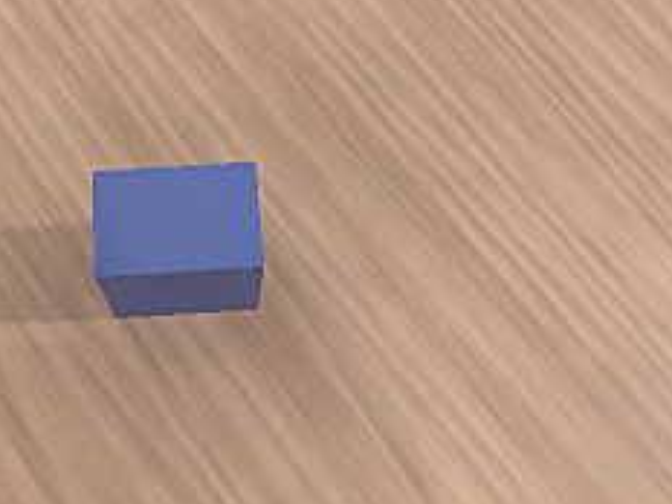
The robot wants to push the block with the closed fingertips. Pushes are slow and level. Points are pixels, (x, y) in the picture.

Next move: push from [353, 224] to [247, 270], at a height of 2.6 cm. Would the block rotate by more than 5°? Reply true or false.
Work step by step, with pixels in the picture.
In the picture, it goes mostly left.
The center of mass is at [181, 245]. Projected to the push's height, it's at [178, 229].
The push's line passes below the center of mass.
Pushing left, below the center of mass, turns it clockwise.
Answer: true
